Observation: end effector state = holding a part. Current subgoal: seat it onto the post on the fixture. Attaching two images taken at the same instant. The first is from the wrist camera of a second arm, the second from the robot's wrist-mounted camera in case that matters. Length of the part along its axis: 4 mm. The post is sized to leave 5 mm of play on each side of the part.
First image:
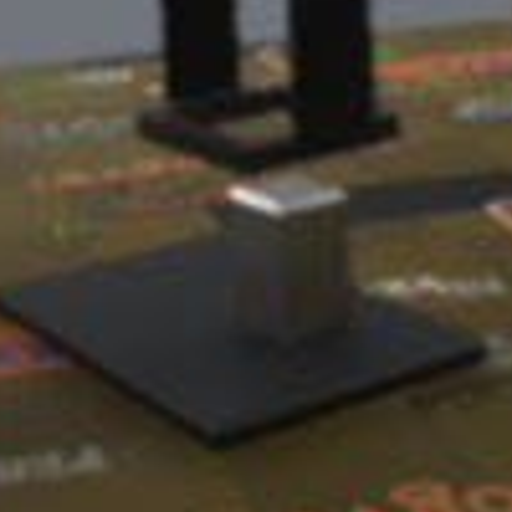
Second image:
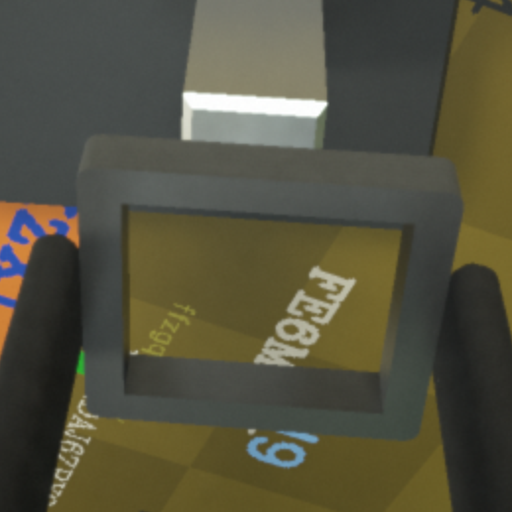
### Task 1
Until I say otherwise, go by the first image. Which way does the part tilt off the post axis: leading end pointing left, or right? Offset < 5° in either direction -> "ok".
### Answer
ok
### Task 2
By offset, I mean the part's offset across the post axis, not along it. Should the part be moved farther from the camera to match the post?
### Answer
Yes
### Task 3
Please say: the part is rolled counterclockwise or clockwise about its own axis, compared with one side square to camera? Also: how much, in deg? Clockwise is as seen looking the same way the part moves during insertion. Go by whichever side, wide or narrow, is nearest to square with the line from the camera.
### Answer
36° counterclockwise
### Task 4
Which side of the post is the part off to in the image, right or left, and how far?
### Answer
Left, 2.8 mm
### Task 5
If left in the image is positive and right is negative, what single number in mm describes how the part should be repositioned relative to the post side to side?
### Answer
-2.8 mm
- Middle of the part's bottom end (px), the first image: (266, 138)
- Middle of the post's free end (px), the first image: (287, 189)
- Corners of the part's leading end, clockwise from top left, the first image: (133, 136), (284, 104), (405, 140), (244, 178)
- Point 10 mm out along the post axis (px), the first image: (284, 127)
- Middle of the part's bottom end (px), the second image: (260, 275)
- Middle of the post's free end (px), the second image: (251, 159)
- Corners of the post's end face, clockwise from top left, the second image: (191, 107), (316, 116), (307, 208), (189, 200)
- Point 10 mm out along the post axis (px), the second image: (247, 242)
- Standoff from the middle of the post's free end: 9.3 mm
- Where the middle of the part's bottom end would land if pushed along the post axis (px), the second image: (263, 196)
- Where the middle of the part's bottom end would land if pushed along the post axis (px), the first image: (269, 197)
